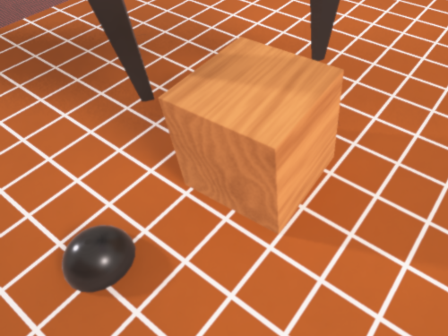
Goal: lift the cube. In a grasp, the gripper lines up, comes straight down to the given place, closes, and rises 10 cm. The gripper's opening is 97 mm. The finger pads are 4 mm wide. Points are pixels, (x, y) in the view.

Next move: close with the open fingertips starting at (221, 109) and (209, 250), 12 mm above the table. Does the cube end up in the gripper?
No
